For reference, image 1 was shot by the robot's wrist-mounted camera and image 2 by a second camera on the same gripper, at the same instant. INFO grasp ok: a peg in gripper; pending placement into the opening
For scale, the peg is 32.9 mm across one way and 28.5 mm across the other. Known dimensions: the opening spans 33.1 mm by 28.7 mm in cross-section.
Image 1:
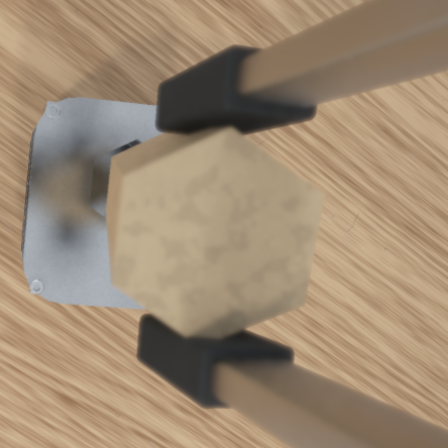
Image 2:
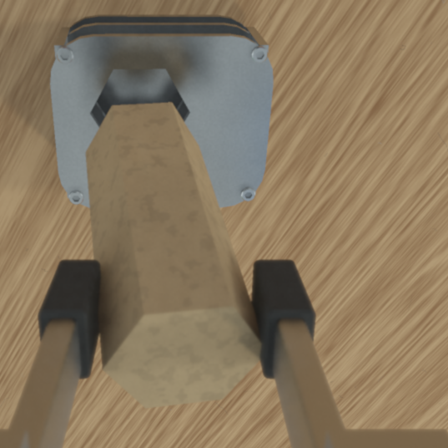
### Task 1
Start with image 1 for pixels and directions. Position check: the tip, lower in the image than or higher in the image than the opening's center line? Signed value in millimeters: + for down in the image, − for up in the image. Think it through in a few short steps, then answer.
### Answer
Tip at (157, 189), opening at (132, 186)
Gap along the axis ≈ 30.8 mm
Pushed straight in, it lands at (132, 186)
Its miss has a component of 0.2 px down in the image
Scale that way ≈ 2.86 px/mm
Offset = 0.2 / 2.86 = 0.1 mm
So: 0.1
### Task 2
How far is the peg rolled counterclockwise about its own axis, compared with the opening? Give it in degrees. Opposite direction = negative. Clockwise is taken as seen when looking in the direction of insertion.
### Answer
1
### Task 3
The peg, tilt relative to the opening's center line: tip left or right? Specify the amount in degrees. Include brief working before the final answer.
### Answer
Tip at (157, 189)
50 mm back along its center line: (184, 214)
If it were straight, that would be at (229, 196)
The difference has a component of 42.7 px left
At about 4.9 px/mm, that's 42.7 / 4.9 = 8.7 mm
Its rear end leans asin(8.7 / 50) = 10° that way, so its tip points right
So: Right, 10°
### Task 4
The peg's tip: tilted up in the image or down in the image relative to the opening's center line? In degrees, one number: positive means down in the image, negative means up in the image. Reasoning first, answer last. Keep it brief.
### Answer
Tip at (157, 189)
50 mm back along its center line: (184, 214)
If it were straight, that would be at (229, 196)
The difference has a component of 17.4 px down in the image
At about 5.05 px/mm, that's 17.4 / 5.05 = 3.4 mm
Its rear end leans asin(3.4 / 50) = 4° that way, so its tip points up in the image
So: -4
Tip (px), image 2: (142, 148)
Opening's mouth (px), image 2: (140, 112)
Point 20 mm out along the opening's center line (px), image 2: (141, 135)
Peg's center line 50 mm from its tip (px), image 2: (166, 265)
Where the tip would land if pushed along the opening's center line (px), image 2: (140, 112)
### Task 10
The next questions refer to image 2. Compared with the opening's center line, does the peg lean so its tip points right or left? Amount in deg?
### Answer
Left, 4°
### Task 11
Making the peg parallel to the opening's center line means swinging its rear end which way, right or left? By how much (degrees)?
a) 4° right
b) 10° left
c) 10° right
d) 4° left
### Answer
d
